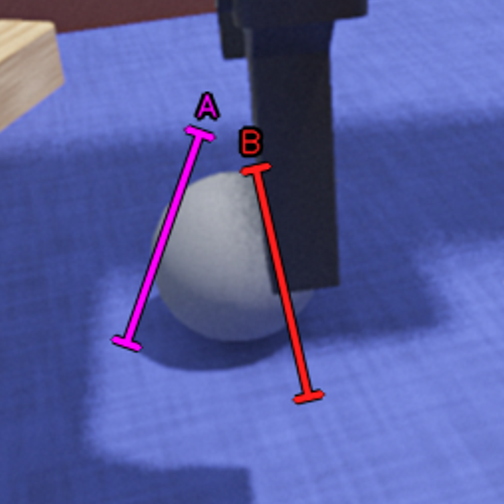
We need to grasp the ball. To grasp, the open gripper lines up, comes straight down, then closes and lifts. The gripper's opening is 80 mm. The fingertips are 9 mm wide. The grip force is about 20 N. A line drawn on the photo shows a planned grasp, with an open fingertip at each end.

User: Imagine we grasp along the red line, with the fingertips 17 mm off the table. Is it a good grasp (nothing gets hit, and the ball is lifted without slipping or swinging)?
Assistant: Yes
